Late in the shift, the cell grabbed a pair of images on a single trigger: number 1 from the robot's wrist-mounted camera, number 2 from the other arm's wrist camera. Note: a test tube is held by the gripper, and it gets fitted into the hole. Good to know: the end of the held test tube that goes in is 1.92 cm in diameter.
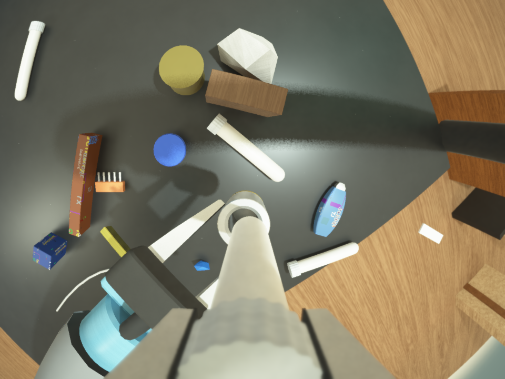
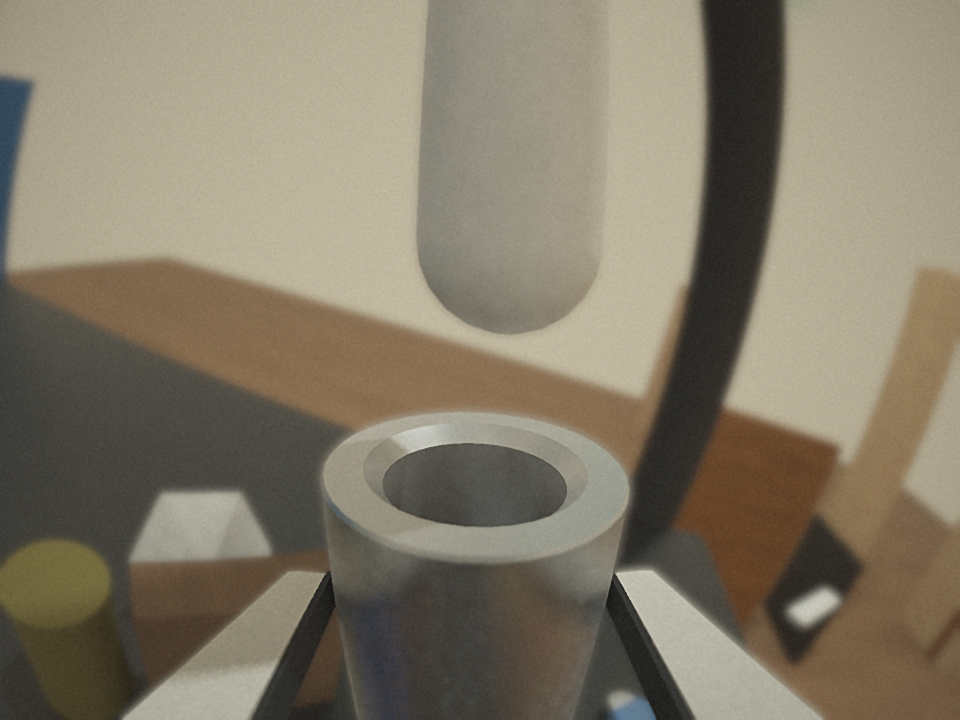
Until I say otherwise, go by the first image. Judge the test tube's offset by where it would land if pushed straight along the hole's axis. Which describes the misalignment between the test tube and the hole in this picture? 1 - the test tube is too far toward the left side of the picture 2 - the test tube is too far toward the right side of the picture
2

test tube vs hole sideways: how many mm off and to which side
4 mm, right
